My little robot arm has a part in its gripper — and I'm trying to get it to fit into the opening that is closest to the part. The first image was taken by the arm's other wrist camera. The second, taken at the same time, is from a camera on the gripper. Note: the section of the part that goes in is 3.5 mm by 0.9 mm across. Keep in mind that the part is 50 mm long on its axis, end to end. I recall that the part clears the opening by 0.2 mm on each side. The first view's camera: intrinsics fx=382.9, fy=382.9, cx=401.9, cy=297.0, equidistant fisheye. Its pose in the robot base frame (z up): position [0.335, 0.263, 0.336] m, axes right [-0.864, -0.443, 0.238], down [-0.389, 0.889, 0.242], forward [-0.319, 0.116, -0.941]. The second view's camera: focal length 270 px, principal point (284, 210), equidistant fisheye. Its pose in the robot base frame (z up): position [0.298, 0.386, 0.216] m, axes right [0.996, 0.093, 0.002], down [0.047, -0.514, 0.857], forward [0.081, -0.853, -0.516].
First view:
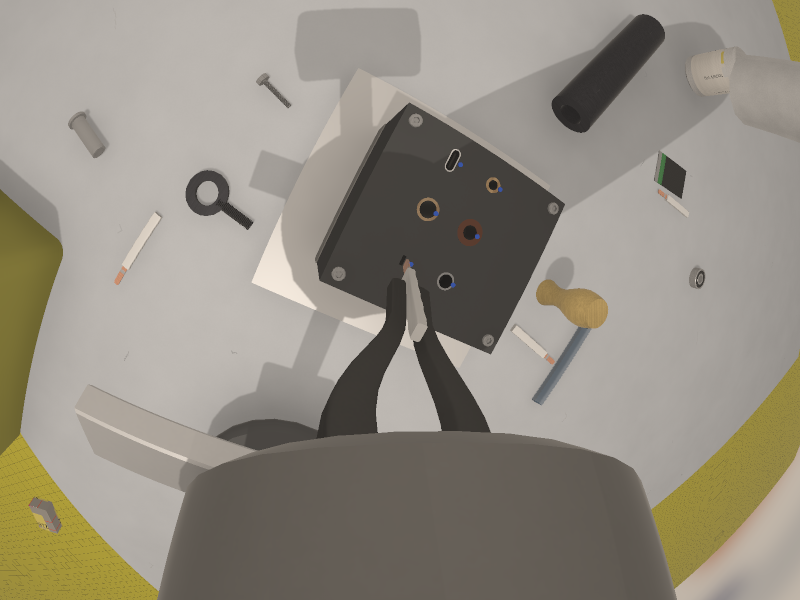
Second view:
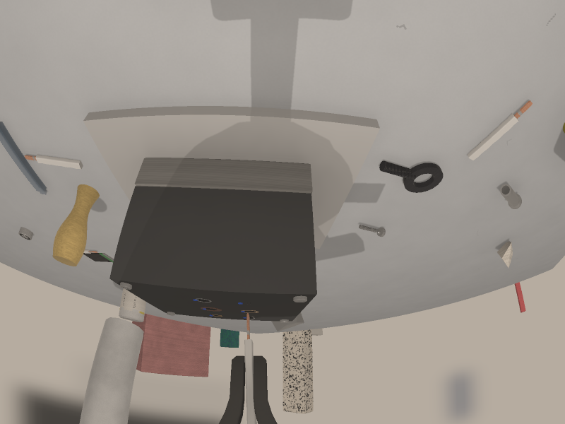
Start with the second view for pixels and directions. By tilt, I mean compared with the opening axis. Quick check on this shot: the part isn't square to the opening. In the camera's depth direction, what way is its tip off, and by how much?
Away from the camera, 15.8°
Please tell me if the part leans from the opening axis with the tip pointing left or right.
left
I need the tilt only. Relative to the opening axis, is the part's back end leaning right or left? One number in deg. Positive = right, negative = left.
+2.7
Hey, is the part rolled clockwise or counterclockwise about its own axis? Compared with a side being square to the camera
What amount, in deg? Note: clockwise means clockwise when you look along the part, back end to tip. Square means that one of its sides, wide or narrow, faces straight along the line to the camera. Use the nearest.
Can't tell exactly from this view: somewhere between 38.0° clockwise and 19.0° counterclockwise. A closer look or another angle would help.
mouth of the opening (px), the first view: (402, 260)
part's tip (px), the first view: (405, 262)
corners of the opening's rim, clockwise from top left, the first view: (403, 255), (406, 256), (401, 265), (398, 264)
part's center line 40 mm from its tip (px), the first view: (415, 314)
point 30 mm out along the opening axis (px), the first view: (425, 274)
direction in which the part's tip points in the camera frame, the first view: [-0.06, -0.45, 0.89]
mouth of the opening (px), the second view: (248, 303)
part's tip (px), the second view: (248, 314)
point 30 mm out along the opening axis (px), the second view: (246, 371)
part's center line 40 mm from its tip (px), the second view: (251, 405)
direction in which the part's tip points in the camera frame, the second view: [-0.08, -0.69, 0.72]
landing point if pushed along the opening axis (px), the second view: (248, 303)
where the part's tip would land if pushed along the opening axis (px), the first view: (402, 260)
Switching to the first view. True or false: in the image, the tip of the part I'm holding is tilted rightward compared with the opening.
True
